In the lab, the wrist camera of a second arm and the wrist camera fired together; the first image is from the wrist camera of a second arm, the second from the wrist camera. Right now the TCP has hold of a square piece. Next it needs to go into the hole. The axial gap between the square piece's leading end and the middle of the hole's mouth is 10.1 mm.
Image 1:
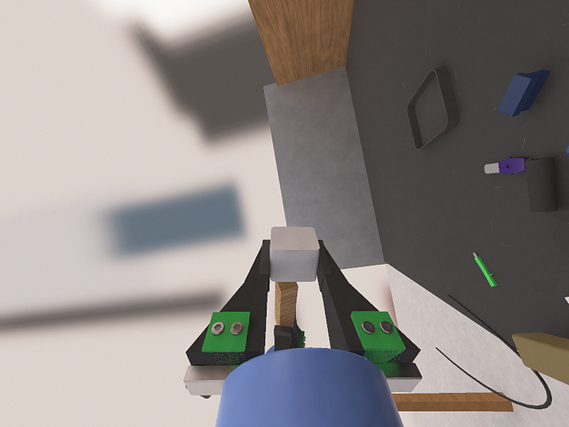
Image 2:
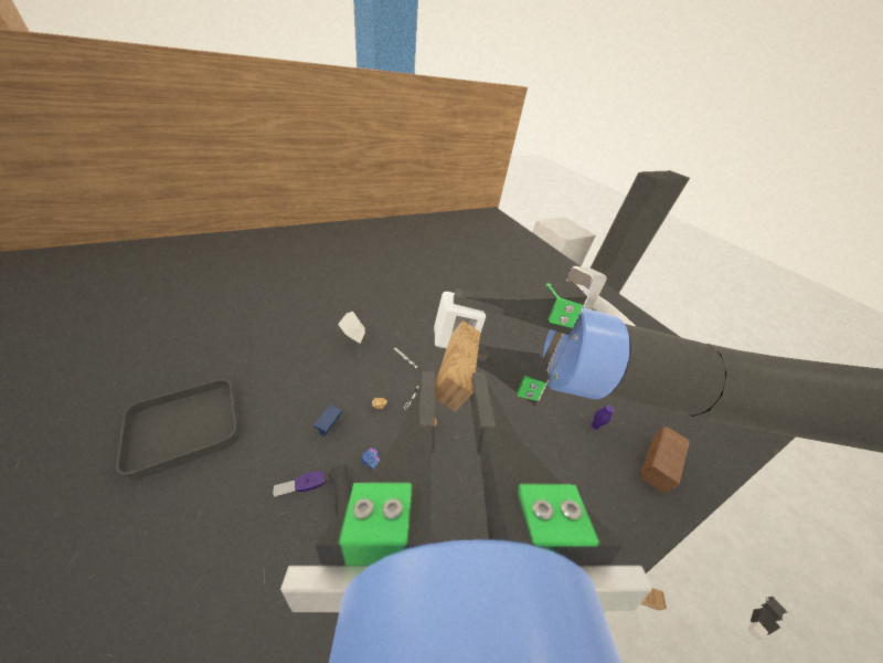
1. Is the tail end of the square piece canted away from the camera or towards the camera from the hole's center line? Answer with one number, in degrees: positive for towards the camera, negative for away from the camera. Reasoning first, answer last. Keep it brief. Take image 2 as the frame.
Leading end at x=465, y=334
50 mm back along its center line: x=456, y=373
If it were straight, that would be at x=473, y=378
The difference has a component of 6.7 px towards the camera
At about 1.53 px/mm, that's 6.7 / 1.53 = 4.4 mm
Its tail end leans asin(4.4 / 50) = 5° that way, so its leading end points away from the camera
So: +5
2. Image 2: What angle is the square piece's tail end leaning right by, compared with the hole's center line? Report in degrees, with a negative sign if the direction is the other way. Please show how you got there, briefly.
Leading end at x=465, y=334
50 mm back along its center line: x=456, y=373
If it were straight, that would be at x=473, y=378
The difference has a component of 16.4 px left
At about 1.88 px/mm, that's 16.4 / 1.88 = 8.7 mm
Its tail end leans asin(8.7 / 50) = 10° that way, so its leading end points right
So: -10
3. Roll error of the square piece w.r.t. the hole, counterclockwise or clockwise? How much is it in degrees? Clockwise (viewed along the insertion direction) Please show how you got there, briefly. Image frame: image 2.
Across its leading end, its midline runs from x=456, y=328 to x=474, y=339
Matched to the hole, that would run from x=455, y=331 to x=475, y=337
So it's rolled about 19° clockwise
So: clockwise, 19°
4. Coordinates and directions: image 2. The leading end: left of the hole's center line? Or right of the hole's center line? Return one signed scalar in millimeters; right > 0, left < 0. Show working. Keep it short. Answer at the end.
Leading end at x=465, y=334, hole at x=464, y=327
Gap along the axis ≈ 10.1 mm
Pushed straight in, it lands at x=464, y=327
Its miss has a component of 0.2 px left
Scale that way ≈ 1.43 px/mm
Offset = 0.2 / 1.43 = 0.1 mm
So: -0.1
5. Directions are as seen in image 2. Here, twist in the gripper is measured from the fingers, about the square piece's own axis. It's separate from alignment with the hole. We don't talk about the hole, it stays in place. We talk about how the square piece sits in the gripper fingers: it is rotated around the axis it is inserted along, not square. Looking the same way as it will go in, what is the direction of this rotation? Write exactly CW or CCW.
CW
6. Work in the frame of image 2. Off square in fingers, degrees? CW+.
+30°
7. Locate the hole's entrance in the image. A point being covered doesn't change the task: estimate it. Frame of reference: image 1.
x=286, y=271
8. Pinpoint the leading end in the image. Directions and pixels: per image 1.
x=286, y=281
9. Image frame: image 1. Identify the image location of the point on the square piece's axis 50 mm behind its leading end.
x=284, y=312
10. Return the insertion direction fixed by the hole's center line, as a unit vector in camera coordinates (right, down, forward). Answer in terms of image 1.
[0.02, -0.90, -0.43]
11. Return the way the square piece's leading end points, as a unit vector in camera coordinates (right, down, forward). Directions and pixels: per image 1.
[0.03, -0.80, -0.60]
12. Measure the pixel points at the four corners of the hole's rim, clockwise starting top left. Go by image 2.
x=456, y=315, x=478, y=319, x=471, y=338, x=450, y=334
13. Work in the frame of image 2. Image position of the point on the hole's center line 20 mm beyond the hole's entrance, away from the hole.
x=467, y=341
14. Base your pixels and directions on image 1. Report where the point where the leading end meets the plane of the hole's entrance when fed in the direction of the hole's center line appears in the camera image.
x=286, y=271
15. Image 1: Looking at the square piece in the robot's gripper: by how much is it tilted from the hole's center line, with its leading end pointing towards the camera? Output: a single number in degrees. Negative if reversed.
+11
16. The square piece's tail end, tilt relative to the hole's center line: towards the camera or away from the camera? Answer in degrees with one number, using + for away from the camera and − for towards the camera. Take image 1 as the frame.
+11
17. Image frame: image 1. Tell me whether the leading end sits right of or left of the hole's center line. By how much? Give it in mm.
left, 0.1 mm
